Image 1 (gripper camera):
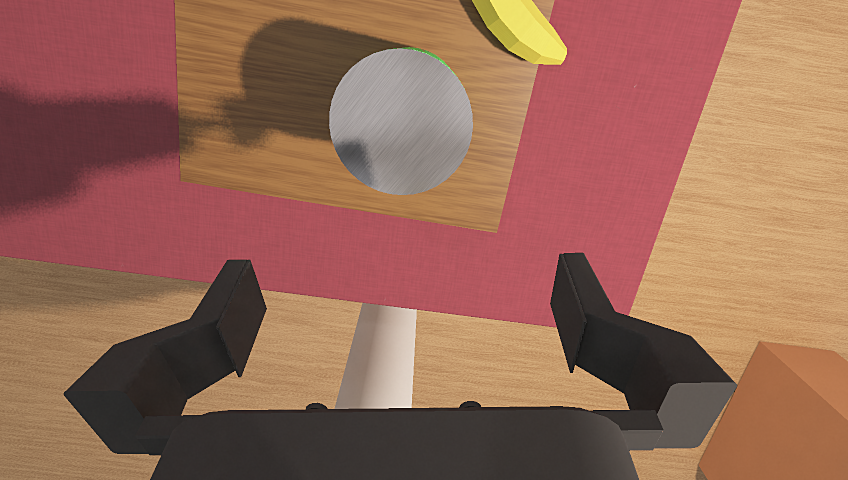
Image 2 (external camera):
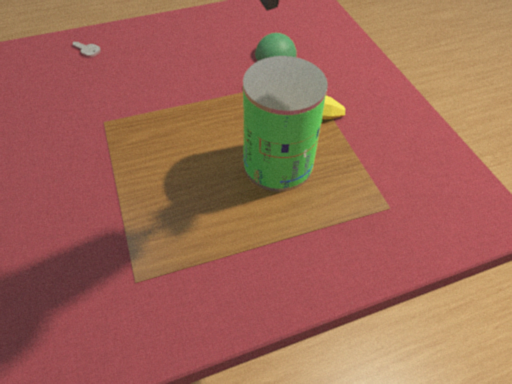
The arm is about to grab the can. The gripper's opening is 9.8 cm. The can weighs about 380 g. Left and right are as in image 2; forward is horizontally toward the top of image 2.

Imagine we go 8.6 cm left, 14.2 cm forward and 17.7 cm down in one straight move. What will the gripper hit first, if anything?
Nothing
